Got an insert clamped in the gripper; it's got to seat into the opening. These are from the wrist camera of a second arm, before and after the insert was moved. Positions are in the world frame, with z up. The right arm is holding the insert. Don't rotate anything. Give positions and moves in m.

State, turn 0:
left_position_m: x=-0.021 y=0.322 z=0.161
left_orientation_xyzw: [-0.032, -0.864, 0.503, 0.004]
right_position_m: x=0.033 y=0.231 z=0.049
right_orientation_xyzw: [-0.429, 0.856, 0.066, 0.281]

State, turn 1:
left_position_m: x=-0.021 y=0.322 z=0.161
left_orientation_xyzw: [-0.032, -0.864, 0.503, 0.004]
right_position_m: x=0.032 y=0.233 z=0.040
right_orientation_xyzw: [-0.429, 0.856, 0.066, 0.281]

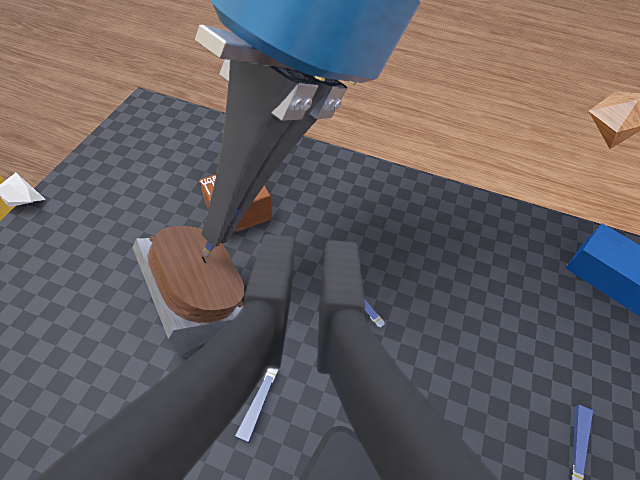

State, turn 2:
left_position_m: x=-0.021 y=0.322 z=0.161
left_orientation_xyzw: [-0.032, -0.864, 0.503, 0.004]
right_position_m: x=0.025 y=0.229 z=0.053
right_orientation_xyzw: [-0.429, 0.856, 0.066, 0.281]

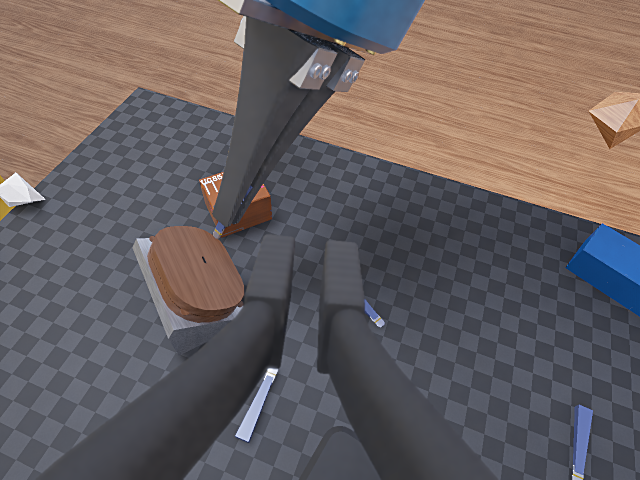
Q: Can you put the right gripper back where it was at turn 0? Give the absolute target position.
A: x=0.033 y=0.231 z=0.049

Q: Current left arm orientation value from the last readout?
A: [-0.032, -0.864, 0.503, 0.004]

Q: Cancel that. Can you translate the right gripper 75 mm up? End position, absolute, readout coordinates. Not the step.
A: x=0.025 y=0.229 z=0.128
